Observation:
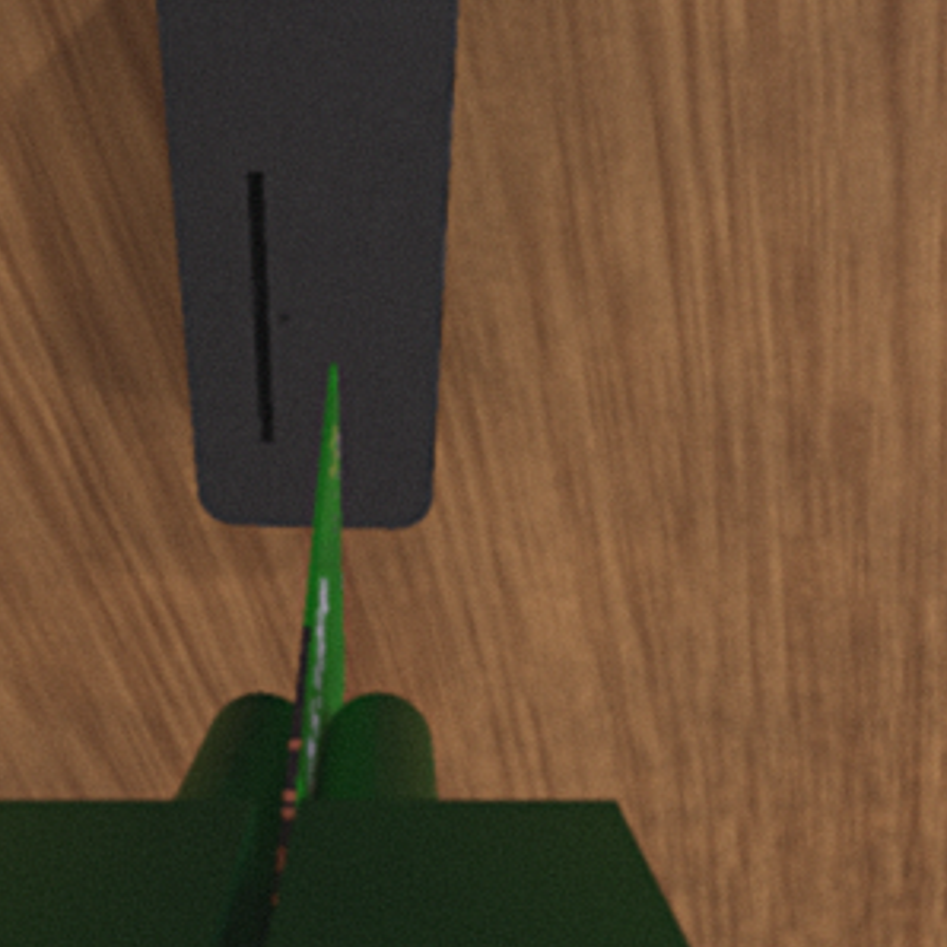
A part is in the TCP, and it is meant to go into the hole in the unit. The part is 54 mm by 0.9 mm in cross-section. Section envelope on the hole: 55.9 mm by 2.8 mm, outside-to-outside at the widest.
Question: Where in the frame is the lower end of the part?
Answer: [338, 529]

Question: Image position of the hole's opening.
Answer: [261, 316]

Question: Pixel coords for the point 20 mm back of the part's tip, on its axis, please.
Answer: [331, 623]

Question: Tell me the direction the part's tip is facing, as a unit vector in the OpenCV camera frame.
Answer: [0.00, -0.47, 0.88]

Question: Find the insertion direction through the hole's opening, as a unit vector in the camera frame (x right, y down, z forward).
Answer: [0.01, -0.53, 0.85]

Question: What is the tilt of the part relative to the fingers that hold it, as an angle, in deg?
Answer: 28.1

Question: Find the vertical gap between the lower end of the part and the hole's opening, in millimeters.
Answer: 53.1

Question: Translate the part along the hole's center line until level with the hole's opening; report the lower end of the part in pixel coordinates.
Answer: [353, 339]

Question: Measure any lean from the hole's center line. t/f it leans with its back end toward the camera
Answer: true

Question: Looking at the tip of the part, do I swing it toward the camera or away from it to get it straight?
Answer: Toward

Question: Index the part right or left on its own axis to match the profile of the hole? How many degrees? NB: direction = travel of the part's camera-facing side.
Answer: 1.4° right

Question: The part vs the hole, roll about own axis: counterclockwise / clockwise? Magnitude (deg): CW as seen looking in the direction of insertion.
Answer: 1.4° counterclockwise

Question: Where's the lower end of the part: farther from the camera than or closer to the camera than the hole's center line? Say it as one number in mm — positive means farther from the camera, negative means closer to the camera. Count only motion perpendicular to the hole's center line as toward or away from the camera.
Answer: 2.0
